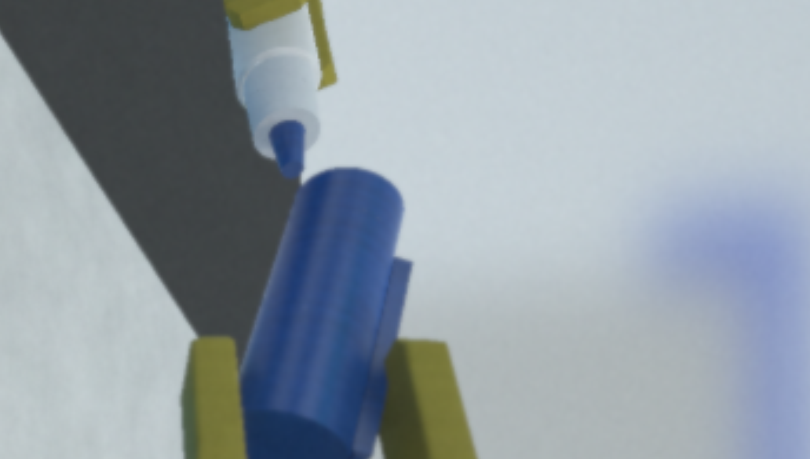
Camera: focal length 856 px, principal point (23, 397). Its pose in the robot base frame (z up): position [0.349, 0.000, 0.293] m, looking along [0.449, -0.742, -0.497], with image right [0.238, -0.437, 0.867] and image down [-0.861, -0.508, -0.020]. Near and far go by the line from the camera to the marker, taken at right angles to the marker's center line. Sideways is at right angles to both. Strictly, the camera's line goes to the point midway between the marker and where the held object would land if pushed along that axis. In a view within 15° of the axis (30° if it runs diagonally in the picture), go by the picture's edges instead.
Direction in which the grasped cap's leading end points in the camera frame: [0.37, -0.79, 0.49]
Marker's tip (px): (292, 169)

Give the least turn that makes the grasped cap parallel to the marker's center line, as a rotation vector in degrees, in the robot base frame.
[1, 17, 7]
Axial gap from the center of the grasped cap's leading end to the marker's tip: 12.6 mm

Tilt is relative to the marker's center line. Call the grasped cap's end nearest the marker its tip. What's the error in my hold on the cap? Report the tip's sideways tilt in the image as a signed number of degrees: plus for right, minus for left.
17°
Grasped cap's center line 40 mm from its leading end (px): (289, 424)

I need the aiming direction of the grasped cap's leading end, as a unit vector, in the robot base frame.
[0.99, -0.12, 0.09]
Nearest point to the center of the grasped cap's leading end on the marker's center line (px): (302, 227)

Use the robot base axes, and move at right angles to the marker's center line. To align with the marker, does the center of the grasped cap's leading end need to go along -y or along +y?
-y

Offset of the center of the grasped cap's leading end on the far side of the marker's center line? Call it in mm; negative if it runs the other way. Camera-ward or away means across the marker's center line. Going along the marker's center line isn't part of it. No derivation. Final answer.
-2.0

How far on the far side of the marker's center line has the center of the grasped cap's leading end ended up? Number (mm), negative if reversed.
-2.0
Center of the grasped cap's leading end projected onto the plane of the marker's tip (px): (336, 149)

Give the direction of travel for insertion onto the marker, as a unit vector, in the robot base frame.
[0.98, 0.00, -0.20]
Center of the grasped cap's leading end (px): (348, 207)

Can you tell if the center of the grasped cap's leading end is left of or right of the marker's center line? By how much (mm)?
Right, 6.9 mm

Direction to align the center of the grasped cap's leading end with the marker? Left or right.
Left
